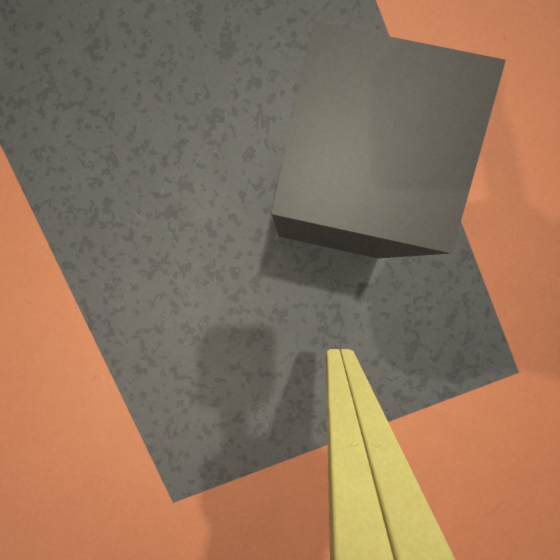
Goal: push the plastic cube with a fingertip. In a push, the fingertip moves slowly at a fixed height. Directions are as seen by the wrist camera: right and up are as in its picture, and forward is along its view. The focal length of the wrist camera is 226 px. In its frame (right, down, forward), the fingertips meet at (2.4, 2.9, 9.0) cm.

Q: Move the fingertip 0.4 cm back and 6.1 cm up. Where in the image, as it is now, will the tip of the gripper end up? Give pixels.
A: (340, 196)

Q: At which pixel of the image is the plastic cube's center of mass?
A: (355, 176)

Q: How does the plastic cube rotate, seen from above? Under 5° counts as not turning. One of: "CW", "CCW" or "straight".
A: CW

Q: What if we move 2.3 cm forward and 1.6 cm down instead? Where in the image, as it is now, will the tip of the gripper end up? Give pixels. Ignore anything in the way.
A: (326, 370)

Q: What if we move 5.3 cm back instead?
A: (424, 460)

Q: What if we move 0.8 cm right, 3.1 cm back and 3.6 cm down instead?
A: (399, 529)

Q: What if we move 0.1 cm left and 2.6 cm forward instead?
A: (324, 337)

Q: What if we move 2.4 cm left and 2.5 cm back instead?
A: (276, 381)

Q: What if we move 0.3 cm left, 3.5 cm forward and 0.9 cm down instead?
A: (317, 349)
